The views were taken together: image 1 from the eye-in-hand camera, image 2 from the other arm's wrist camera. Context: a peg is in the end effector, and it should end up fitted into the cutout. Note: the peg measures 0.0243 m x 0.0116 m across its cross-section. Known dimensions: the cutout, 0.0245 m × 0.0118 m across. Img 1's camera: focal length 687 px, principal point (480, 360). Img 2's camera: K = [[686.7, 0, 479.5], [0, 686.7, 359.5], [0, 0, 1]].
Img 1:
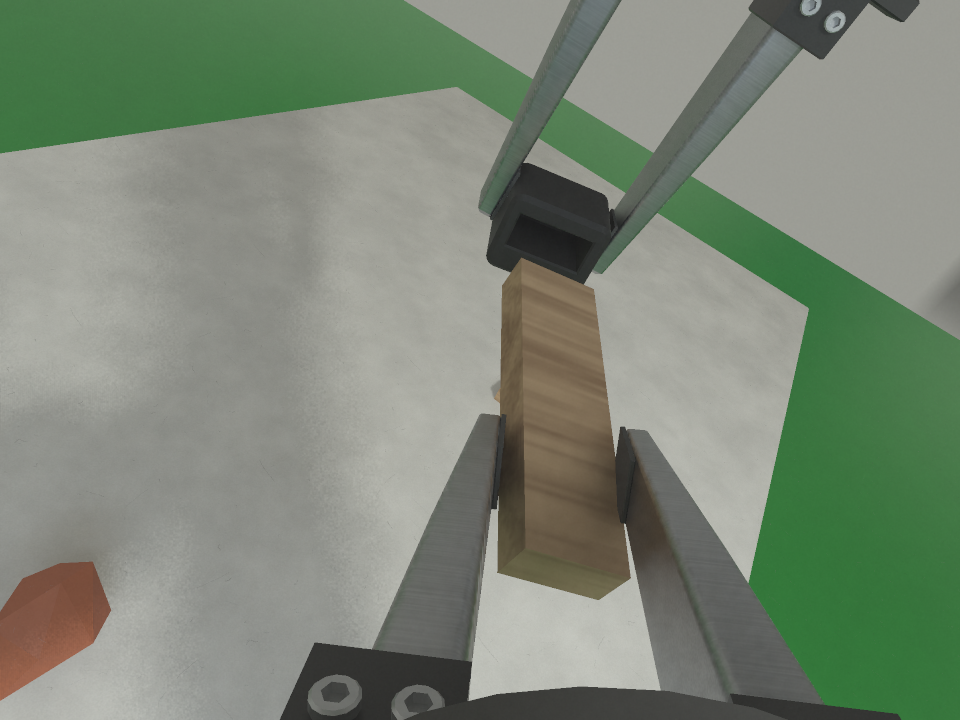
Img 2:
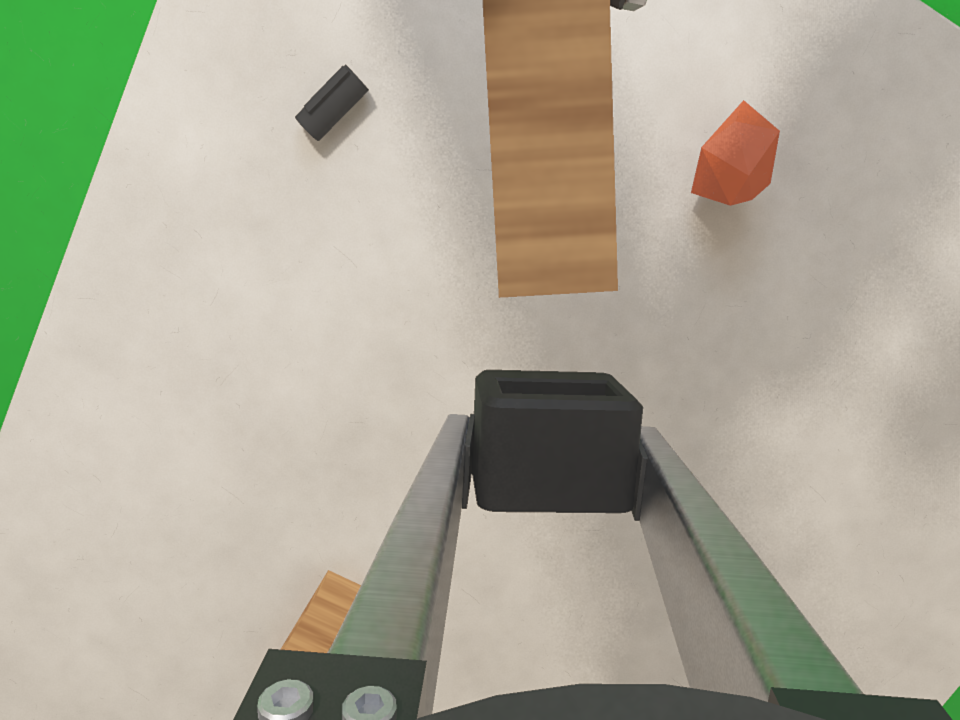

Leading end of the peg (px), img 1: (547, 287)
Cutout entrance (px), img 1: (549, 244)
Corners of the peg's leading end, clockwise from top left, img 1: (521, 257), (593, 289), (572, 315), (501, 285)
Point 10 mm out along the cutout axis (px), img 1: (548, 261)
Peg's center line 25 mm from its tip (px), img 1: (551, 347)
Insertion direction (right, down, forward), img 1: [0.10, -0.64, 0.76]
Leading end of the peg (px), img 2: (556, 292)
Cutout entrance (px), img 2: (557, 386)
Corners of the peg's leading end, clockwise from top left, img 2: (499, 294), (609, 287), (618, 290), (498, 297)
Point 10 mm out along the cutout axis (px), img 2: (560, 340)
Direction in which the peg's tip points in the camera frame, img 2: [0.06, 0.99, 0.16]
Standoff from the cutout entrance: 19.9 mm
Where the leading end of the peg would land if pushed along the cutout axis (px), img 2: (549, 383)
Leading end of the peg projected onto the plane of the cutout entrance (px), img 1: (549, 251)
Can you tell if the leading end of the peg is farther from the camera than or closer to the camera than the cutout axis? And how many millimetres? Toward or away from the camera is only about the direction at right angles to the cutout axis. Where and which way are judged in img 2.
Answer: 2.1 mm farther
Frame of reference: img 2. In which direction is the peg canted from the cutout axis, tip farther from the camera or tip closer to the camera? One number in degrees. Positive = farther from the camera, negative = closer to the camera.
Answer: -3
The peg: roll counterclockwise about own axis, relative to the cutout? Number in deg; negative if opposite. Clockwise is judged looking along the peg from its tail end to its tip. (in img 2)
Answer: -6
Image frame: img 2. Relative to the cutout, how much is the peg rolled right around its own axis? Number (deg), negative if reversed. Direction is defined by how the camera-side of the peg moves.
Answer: -6
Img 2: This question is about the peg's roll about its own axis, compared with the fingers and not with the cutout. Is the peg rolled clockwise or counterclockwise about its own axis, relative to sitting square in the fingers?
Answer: Clockwise
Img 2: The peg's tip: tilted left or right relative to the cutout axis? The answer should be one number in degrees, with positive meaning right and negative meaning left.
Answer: 6
